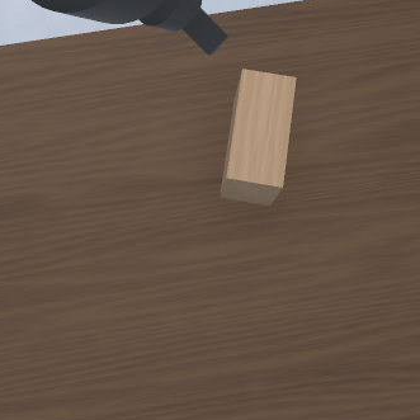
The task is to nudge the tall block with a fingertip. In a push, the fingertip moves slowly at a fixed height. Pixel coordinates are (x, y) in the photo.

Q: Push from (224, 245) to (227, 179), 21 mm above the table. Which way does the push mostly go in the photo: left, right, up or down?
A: up

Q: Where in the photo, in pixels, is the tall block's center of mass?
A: (256, 139)

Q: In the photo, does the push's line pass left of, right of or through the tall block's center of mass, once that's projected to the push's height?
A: Left of it

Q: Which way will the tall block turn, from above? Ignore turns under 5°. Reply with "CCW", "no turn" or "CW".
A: CW
